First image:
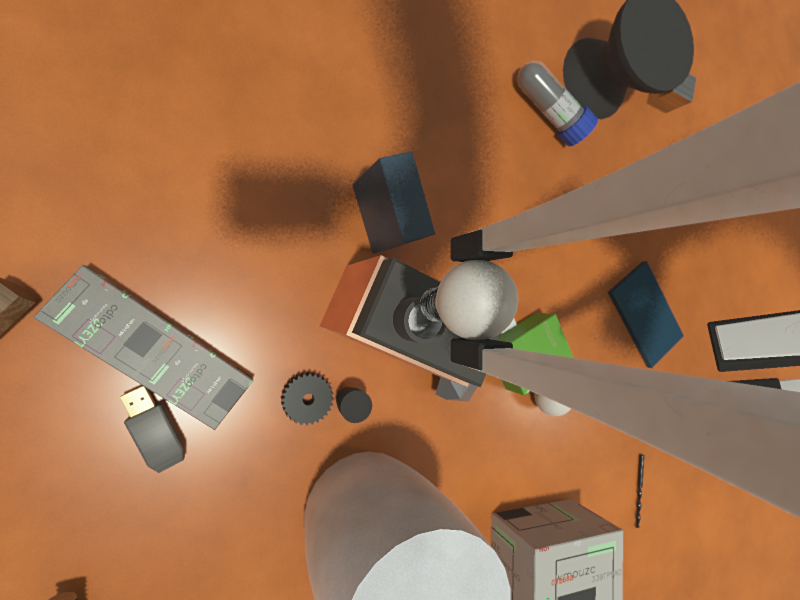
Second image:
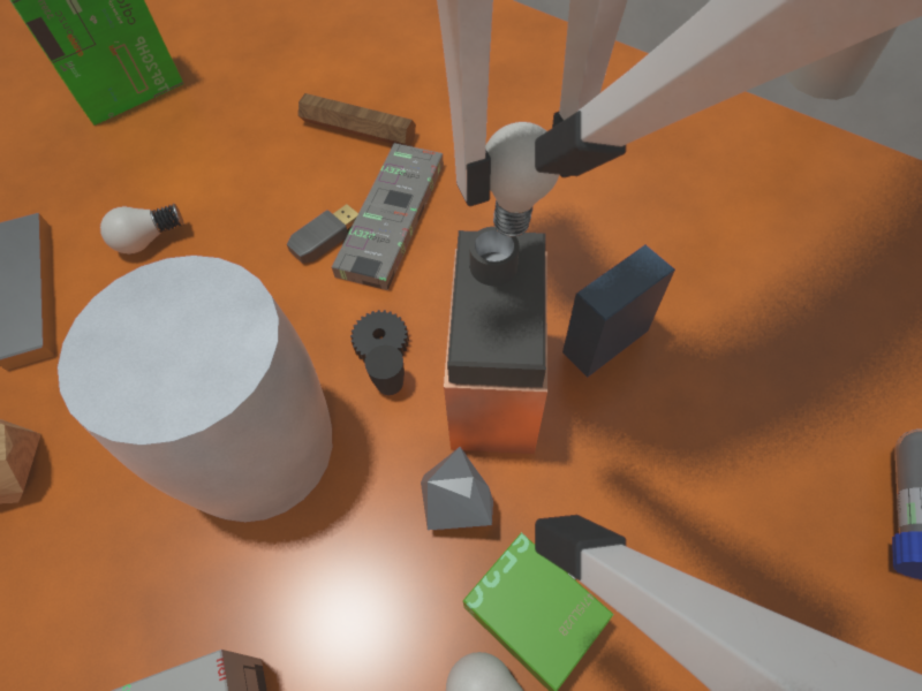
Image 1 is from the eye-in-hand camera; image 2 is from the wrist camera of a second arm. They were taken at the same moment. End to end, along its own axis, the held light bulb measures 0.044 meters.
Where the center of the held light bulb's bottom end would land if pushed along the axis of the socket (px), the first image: (425, 304)
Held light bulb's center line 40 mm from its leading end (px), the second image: (524, 142)
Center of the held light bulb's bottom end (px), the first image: (435, 304)
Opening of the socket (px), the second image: (494, 245)
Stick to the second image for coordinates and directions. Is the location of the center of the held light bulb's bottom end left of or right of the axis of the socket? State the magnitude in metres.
Right, 0.0060 m
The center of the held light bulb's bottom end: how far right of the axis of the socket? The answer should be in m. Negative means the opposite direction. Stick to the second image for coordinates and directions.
0.0060
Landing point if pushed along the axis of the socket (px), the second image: (510, 239)
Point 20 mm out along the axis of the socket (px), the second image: (495, 210)
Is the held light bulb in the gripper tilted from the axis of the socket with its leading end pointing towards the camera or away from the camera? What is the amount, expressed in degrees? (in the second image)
Away, 0.3°
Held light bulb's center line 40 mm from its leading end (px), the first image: (493, 298)
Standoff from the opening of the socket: 0.0098 m
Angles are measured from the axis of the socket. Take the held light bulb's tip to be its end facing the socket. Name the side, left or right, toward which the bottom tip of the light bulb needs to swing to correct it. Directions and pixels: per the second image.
right
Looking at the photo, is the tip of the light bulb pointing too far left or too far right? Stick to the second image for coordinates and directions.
It's pointing too far left.
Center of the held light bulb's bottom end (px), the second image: (511, 223)
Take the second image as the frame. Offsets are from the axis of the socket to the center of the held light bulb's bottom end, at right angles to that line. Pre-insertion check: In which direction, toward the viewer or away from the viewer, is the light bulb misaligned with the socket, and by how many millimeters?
Away from the viewer, 3.1 mm
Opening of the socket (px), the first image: (425, 320)
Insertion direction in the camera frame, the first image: [-0.35, 0.00, 0.94]
